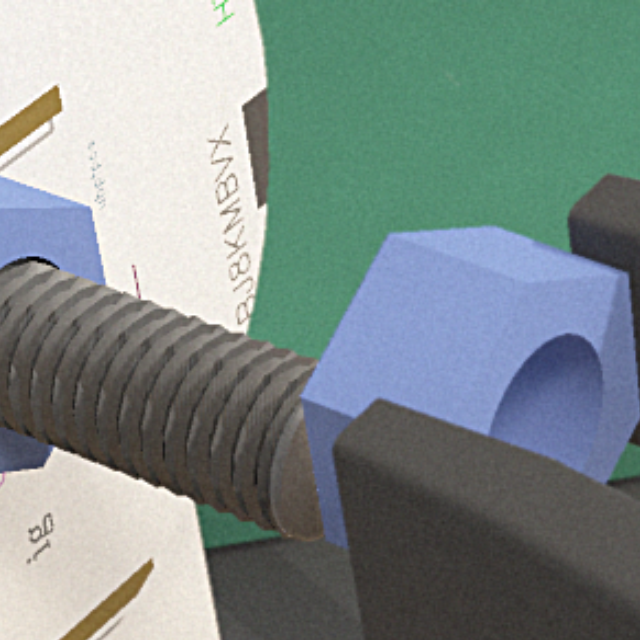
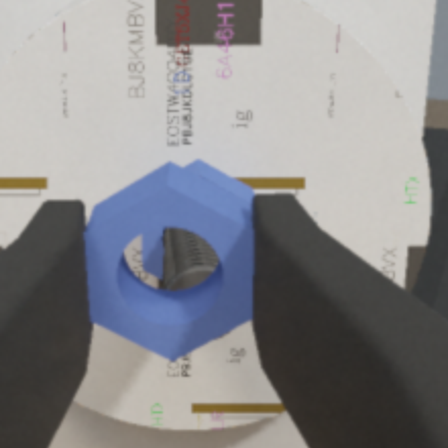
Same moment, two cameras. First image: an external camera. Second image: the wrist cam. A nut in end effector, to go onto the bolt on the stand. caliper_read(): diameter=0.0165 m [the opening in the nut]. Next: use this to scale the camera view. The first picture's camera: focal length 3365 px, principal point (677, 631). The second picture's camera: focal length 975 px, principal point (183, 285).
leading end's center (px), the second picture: (172, 245)

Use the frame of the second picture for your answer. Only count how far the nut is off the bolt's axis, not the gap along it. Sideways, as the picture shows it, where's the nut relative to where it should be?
Too far left

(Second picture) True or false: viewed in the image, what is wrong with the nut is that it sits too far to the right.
False
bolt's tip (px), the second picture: (203, 306)
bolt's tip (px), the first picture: (332, 459)

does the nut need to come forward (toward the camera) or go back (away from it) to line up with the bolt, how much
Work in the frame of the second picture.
back, 17.8 mm

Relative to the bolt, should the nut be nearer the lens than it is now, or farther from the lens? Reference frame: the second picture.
Farther
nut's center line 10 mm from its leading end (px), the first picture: (507, 418)
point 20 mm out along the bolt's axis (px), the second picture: (206, 354)

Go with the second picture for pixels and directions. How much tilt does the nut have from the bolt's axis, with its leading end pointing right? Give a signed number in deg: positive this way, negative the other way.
1

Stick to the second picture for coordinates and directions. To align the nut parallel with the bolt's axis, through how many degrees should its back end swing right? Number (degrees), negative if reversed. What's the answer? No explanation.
1
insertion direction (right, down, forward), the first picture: [-0.84, -0.32, 0.43]
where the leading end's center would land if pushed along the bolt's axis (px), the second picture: (172, 217)
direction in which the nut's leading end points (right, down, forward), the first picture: [-0.83, -0.34, 0.44]
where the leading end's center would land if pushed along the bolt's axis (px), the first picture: (266, 330)
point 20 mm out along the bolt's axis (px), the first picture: (520, 529)
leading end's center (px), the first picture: (408, 380)
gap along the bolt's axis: 14.5 mm
